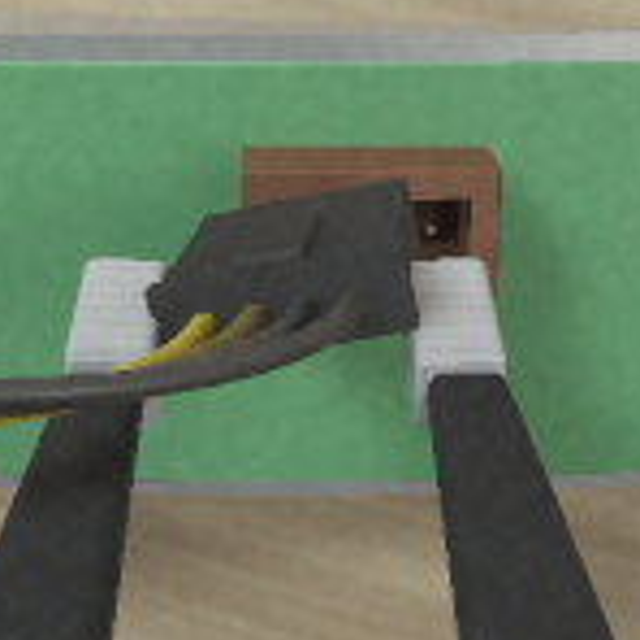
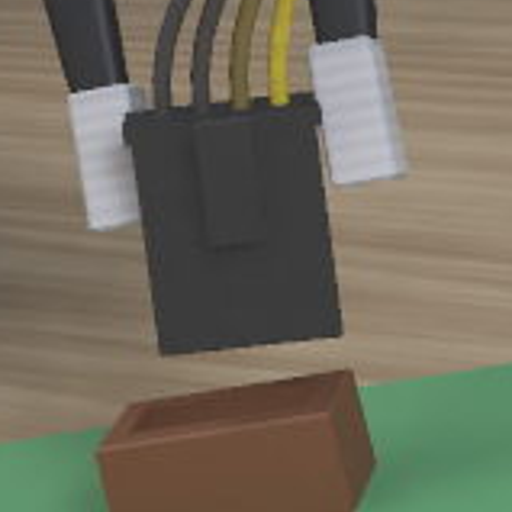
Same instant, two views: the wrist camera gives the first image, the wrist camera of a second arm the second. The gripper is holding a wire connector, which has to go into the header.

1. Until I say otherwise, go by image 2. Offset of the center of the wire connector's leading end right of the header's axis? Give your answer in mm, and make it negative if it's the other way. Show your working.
Leading end at (251, 337), header at (223, 407)
Gap along the axis ≈ 8.0 mm
Pushed straight in, it lands at (270, 409)
Its miss has a component of 44.6 px right
Scale that way ≈ 9.19 px/mm
Offset = 44.6 / 9.19 = 4.9 mm
Final answer: 4.9

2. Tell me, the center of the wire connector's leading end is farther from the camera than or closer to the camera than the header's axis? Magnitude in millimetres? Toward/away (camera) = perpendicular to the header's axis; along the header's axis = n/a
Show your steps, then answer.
Image 2: leading end at (251, 337), header at (223, 407)
Image 1: leading end at (313, 228), header at (370, 234)
Let g be the gap along the axis, d the offset away from image 2's camera, and s the offset to the right in image 2
s ≈ 4.9 mm
In image 2 it looks 6.2 mm out along the axis: 0.95 g + 0.3 d = 6.2
In image 1 it looks -1.8 mm out along the axis: 0.28 g + 0.96 d + 0.1 s = -1.8
Solving: g = 8.0 mm, d = -4.7 mm
Final answer: 4.7 mm closer

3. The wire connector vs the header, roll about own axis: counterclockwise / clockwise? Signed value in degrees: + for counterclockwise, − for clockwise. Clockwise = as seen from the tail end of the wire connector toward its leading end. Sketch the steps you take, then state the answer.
Across its leading end, its midline runs from (160, 347) to (343, 327)
Matched to the header, that would run from (163, 340) to (341, 334)
So it's rolled about 13° counterclockwise
Final answer: 13

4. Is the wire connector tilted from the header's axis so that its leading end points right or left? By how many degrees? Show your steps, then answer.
Leading end at (251, 337)
20 mm back along its center line: (227, 155)
If it were straight, that would be at (204, 158)
The difference has a component of 22.3 px right
At about 9.27 px/mm, that's 22.3 / 9.27 = 2.4 mm
Its tail end leans asin(2.4 / 20) = 7° that way, so its leading end points left
Final answer: 7° left

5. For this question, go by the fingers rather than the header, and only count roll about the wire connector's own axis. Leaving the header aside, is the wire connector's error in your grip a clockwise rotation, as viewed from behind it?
No

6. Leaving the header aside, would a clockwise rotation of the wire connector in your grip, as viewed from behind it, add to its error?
No

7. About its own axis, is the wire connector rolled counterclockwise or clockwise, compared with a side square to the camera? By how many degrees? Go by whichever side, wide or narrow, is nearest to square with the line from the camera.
2° clockwise
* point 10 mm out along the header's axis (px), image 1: (376, 263)
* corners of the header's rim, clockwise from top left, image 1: (270, 200), (471, 198), (469, 268), (270, 269)
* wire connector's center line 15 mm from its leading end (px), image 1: (294, 274)
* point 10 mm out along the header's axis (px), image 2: (200, 319)
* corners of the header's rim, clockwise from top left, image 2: (145, 408), (319, 381), (306, 406), (127, 434)
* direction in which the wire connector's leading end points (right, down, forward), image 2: [0.13, 0.99, 0.03]
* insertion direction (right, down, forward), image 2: [0.25, 0.97, 0.00]
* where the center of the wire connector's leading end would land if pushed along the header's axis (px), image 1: (311, 207)

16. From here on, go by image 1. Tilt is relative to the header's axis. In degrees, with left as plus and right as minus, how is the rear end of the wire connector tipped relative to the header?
+7°
